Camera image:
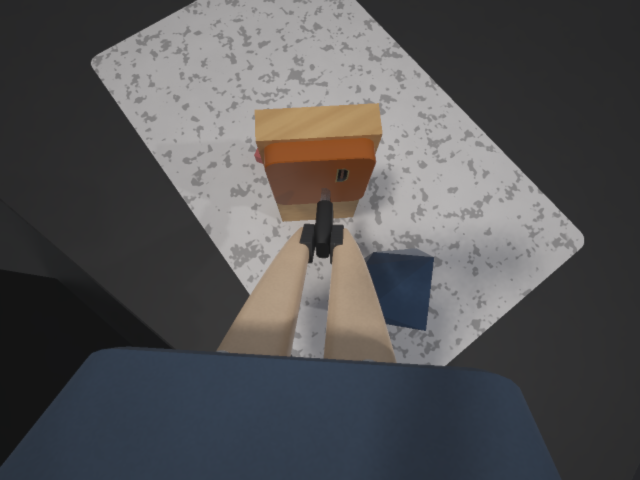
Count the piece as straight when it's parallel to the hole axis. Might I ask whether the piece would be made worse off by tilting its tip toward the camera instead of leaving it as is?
No
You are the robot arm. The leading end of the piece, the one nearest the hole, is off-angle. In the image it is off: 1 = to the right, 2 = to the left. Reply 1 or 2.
1
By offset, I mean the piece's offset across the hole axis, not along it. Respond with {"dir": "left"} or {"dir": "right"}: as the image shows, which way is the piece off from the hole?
{"dir": "left"}
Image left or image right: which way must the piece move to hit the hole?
Image right
